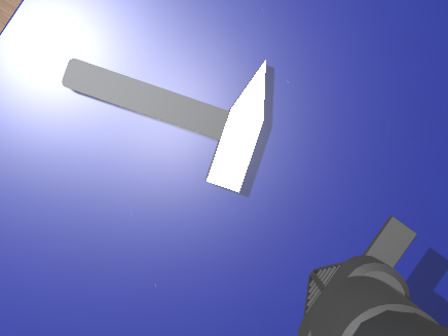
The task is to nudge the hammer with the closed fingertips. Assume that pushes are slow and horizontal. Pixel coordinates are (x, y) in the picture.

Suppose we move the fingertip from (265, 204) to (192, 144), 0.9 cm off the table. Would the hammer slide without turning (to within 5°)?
No.
